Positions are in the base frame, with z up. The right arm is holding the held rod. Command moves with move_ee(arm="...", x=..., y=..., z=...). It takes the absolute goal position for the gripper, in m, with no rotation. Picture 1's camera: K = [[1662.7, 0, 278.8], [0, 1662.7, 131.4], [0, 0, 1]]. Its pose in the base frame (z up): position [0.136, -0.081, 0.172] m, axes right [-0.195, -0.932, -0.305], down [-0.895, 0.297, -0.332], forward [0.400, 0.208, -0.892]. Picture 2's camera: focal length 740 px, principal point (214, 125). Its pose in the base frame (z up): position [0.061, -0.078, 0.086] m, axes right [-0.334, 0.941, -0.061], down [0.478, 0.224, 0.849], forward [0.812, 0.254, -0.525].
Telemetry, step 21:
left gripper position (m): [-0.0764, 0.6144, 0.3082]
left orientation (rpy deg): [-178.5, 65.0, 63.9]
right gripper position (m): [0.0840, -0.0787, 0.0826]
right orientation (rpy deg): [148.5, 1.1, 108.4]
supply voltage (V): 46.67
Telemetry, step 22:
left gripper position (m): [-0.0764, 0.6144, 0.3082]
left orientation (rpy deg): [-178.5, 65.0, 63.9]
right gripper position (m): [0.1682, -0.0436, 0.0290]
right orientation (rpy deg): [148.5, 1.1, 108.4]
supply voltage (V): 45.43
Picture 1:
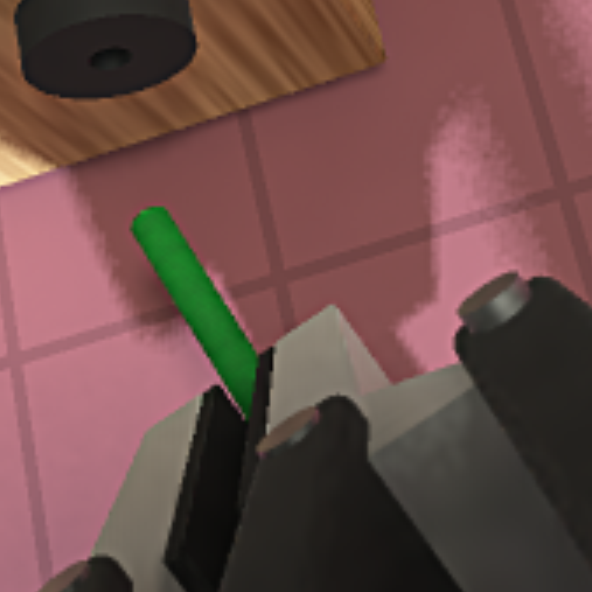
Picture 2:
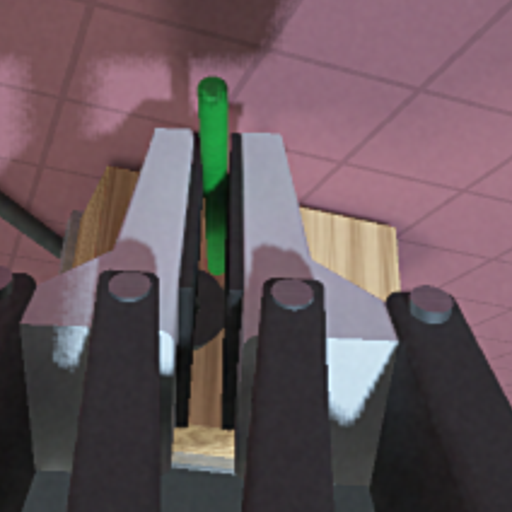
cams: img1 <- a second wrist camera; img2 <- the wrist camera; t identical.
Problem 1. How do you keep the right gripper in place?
move_ee(arm="right", x=0.1682, y=-0.0436, z=0.0290)

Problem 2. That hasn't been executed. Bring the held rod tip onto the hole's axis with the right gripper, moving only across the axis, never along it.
move_ee(arm="right", x=0.1682, y=-0.0440, z=0.0325)
